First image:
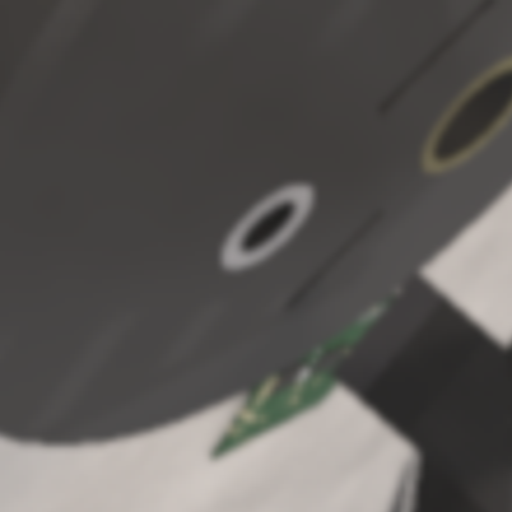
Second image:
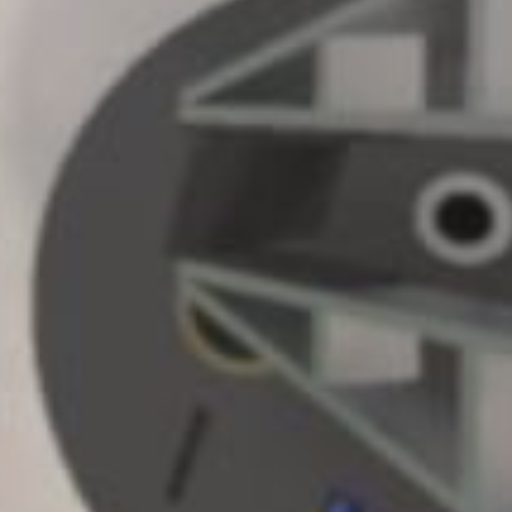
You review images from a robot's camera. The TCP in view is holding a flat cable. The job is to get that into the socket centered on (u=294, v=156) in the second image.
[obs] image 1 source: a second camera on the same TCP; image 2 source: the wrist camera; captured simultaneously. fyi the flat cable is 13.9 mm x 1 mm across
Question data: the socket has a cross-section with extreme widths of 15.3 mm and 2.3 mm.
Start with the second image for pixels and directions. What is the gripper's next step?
Swing the flat cable's back end 11° toward the viewer, pivoting on its leading end. Shift the flat cable 4.0 mm toward the top of the picture and 8.4 mm away from the viewer. Then push it straight in.
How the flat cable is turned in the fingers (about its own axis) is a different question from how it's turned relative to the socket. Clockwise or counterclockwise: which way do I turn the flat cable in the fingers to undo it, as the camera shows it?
counterclockwise
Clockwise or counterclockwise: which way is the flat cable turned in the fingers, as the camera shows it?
clockwise
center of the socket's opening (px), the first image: (335, 260)
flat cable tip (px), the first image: (372, 321)
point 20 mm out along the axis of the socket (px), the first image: (457, 387)
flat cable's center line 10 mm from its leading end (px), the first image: (446, 386)
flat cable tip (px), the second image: (333, 183)
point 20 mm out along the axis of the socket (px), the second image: (228, 163)
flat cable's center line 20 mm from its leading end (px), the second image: (233, 193)
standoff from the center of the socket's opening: 10.7 mm
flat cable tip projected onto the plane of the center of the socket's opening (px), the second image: (365, 178)
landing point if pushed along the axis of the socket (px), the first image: (305, 250)
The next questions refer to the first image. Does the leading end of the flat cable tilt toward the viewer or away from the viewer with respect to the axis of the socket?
toward
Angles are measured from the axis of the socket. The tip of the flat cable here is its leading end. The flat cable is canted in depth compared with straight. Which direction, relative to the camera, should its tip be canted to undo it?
Away from the camera
